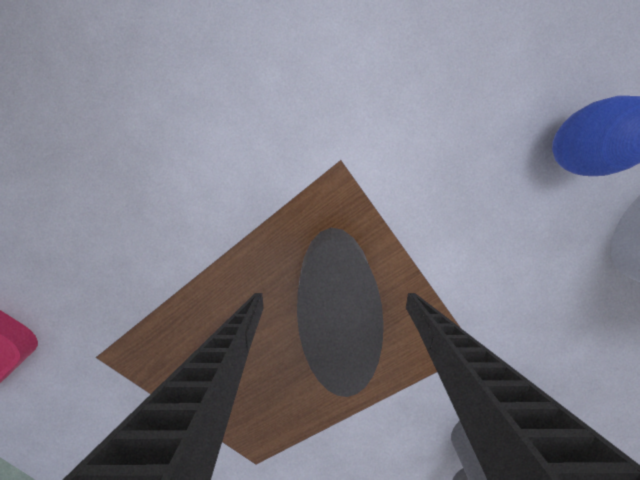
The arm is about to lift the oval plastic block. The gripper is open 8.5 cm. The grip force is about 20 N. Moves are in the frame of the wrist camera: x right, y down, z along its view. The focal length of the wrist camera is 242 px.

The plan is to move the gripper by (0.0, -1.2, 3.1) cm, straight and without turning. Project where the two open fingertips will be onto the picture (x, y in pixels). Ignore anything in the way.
(272, 272) and (390, 273)

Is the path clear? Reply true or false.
true

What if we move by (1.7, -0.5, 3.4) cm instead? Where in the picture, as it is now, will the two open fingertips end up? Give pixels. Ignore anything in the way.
(297, 282) and (413, 282)

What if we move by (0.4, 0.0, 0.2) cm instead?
(270, 299) and (412, 299)

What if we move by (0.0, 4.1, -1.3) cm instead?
(257, 383) and (415, 382)
